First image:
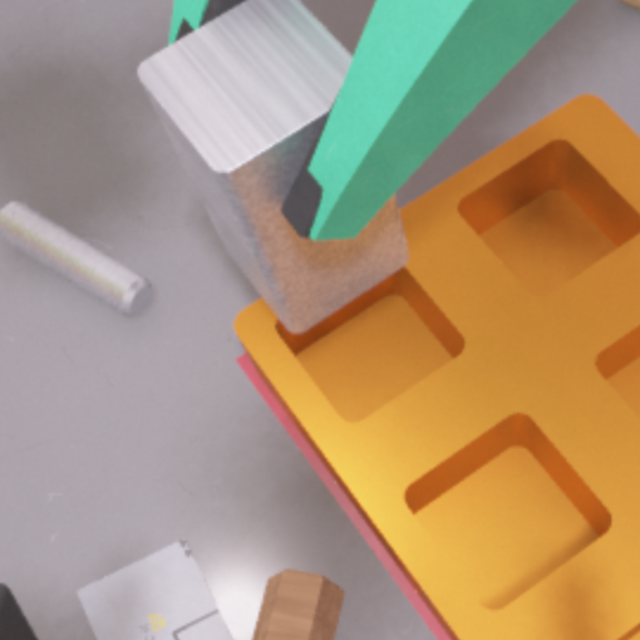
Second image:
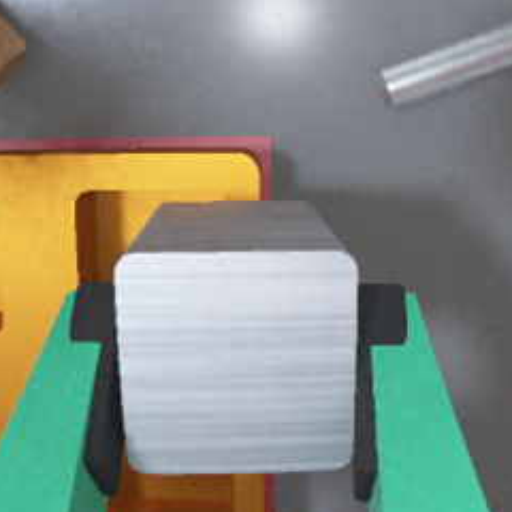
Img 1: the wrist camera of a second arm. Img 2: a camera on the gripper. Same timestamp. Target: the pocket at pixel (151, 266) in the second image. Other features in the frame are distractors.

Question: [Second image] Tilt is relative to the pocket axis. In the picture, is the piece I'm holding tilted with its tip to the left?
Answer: Yes
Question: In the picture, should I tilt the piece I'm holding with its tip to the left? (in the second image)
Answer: No
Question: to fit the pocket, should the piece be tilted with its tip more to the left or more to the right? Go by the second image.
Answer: right
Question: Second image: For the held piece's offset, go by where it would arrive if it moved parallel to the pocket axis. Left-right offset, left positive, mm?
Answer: -17.4 mm
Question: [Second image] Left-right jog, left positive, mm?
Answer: 17.4 mm
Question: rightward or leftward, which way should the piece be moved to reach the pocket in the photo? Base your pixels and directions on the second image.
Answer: leftward
